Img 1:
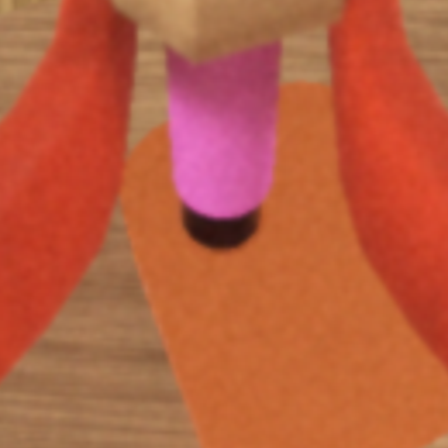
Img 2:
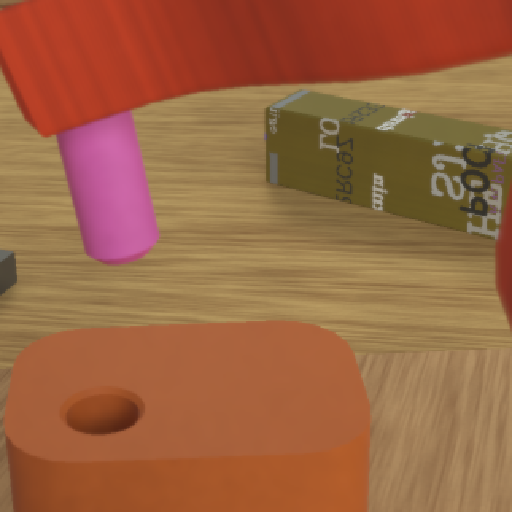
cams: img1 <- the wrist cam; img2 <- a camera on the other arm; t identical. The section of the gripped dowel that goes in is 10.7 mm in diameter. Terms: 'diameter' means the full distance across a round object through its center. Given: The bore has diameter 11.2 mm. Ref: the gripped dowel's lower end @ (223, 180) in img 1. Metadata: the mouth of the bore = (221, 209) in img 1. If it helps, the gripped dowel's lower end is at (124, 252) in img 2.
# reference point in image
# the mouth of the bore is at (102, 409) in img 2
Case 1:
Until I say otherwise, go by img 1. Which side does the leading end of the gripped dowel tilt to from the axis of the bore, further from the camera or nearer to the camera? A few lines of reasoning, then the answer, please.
Leading end at (223, 180)
30 mm back along its center line: (223, 15)
If it were straight, that would be at (227, 66)
The difference has a component of 53.2 px further from the camera
At about 10.39 px/mm, that's 53.2 / 10.39 = 5.1 mm
Its top leans asin(5.1 / 30) = 10° that way, so its leading end points nearer to the camera
=> Nearer

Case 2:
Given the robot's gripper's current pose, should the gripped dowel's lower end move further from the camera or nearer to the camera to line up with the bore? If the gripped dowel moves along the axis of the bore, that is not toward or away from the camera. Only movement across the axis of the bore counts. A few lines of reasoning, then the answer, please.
Img 1: leading end at (223, 180), bore at (221, 209)
Img 2: leading end at (124, 252), bore at (102, 409)
Let g be the gap along the axis, d the offset away from img 1's camera, and s the offset to the right in img 1
s ≈ 0.2 mm
In img 1 it looks 3.2 mm out along the axis: 0.3 g + 0.95 d = 3.2
In img 2 it looks 21.4 mm out along the axis: 0.83 g + 0.24 d + 0.5 s = 21.4
Solving: g = 27.2 mm, d = -5.2 mm
=> Further

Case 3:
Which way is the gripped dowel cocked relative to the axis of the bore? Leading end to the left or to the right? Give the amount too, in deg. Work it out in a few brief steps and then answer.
Leading end at (223, 180)
30 mm back along its center line: (223, 15)
If it were straight, that would be at (227, 66)
The difference has a component of 5.6 px to the left
At about 11.6 px/mm, that's 5.6 / 11.6 = 0.5 mm
Its top leans asin(0.5 / 30) = 1° that way, so its leading end points to the right
=> Right, 1°
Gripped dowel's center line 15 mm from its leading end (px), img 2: (100, 153)
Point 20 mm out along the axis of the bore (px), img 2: (94, 292)
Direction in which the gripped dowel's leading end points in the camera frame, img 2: [0.22, 0.92, 0.34]
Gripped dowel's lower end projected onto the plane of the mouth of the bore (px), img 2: (134, 415)
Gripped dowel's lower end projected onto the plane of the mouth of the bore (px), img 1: (221, 245)

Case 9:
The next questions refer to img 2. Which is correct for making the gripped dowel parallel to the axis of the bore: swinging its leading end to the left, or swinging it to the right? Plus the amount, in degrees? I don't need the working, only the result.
Left, 9°

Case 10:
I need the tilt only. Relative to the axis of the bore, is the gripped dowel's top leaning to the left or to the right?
Left
